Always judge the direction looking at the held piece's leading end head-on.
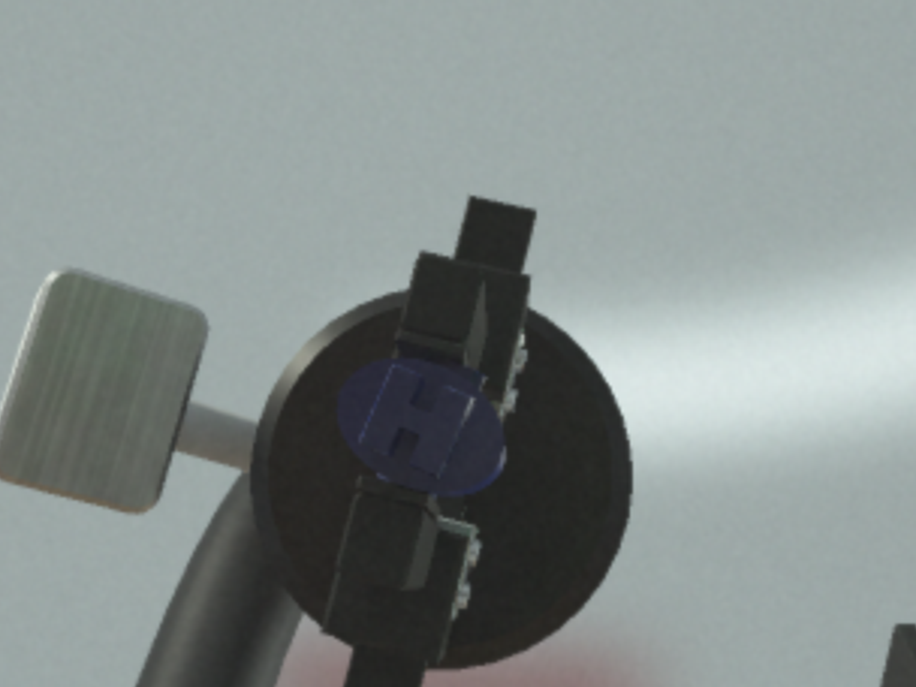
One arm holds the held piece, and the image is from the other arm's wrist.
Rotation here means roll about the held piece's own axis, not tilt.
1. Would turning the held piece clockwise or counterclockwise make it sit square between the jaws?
Counterclockwise
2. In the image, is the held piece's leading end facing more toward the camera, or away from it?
Toward
